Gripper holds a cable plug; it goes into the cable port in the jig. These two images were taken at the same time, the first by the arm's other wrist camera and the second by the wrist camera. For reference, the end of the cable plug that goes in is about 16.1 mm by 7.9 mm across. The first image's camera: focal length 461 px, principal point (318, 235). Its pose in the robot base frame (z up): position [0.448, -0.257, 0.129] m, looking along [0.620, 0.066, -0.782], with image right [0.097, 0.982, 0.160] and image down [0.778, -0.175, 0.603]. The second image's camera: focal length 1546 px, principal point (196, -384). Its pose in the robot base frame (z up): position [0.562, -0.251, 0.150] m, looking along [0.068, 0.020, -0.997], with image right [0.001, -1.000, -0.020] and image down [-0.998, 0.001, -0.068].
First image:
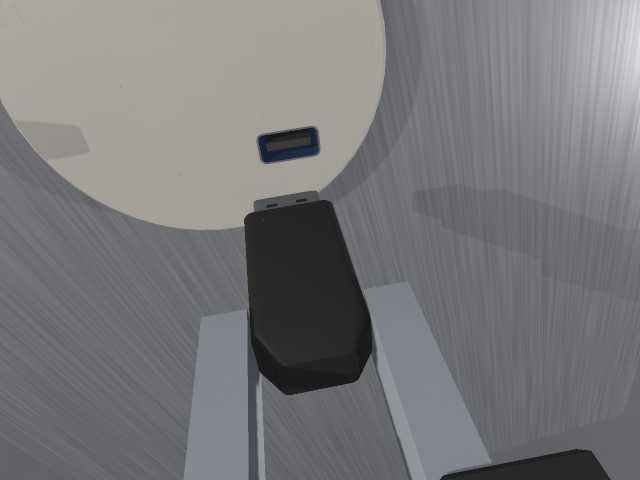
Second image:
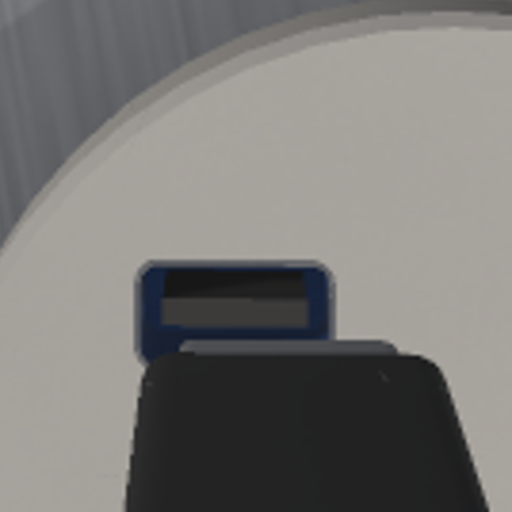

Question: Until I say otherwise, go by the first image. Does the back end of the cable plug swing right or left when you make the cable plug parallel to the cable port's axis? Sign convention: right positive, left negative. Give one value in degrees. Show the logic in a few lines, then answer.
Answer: Tip at (287, 207)
30 mm back along its center line: (303, 291)
If it were straight, that would be at (303, 291)
The difference has a component of 0.0 px left
At about 5.05 px/mm, that's 0.0 / 5.05 = 0.0 mm
Its back end leans asin(0.0 / 30) = 0° that way
Final answer: 0
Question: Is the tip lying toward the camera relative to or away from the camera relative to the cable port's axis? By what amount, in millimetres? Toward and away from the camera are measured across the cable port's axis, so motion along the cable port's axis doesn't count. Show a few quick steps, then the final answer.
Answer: The first image: tip at (287, 207), cable port at (289, 145)
The second image: tip at (288, 394), cable port at (234, 315)
Let g be the gap along the axis, d the offset away from the first image's camera, and s the offset to the right in the first image
s ≈ -4.0 mm
In the first image it looks 14.7 mm out along the axis: 0.45 g + 0.89 d + 0.03 s = 14.7
In the second image it looks 5.2 mm out along the axis: 0.35 g - 0.94 d + 0.03 s = 5.2
Solving: g = 25.4 mm, d = 3.8 mm
Final answer: Away, 3.8 mm
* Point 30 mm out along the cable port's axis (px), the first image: (303, 202)
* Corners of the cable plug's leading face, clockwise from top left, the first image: (252, 200), (317, 188), (320, 215), (258, 226)
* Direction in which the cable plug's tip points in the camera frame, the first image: [-0.16, -0.60, 0.78]
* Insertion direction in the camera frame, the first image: [-0.16, -0.60, 0.78]
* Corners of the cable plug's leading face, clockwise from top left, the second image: (177, 337), (399, 339), (400, 452), (177, 450)
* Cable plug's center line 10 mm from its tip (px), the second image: (294, 460)
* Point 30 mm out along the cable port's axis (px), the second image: (236, 481)
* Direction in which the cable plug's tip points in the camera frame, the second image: [0.02, 0.07, 1.00]
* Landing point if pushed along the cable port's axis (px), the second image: (277, 271)
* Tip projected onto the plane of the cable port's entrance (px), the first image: (278, 159)
